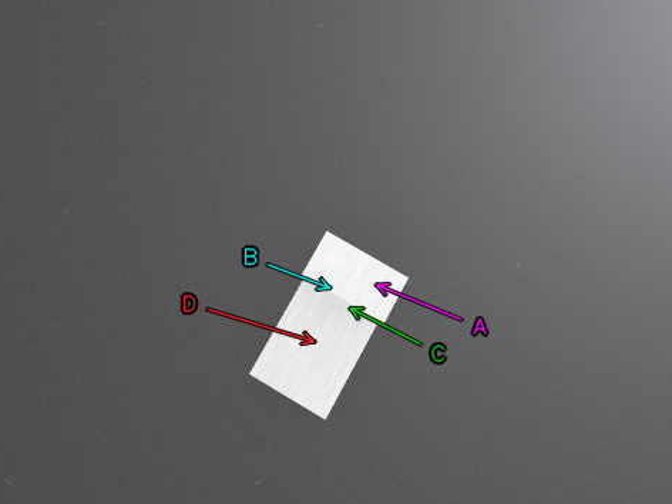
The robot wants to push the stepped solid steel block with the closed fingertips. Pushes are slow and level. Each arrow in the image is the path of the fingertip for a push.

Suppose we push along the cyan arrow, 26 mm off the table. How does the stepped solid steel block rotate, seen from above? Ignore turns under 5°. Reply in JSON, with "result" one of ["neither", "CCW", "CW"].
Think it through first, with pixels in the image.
The push goes from (267, 264) to (329, 288).
In the image, it goes mostly right.
The center of mass is at (338, 304).
The push's line passes above the center of mass.
Pushing right, above the center of mass, turns it clockwise.
Answer: {"result": "CW"}
